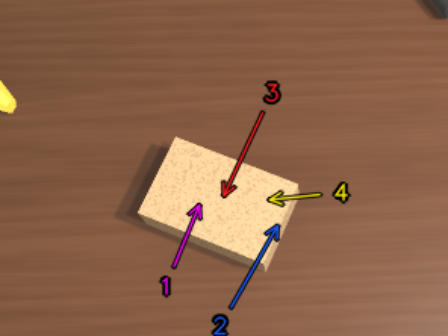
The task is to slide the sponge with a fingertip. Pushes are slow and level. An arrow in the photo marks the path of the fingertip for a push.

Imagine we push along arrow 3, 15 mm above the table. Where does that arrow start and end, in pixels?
From [262, 112] to [223, 195]

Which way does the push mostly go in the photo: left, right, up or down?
down

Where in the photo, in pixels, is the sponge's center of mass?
[220, 204]

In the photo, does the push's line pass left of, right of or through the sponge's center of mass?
Through it

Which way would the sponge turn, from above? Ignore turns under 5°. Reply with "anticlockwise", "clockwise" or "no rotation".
no rotation
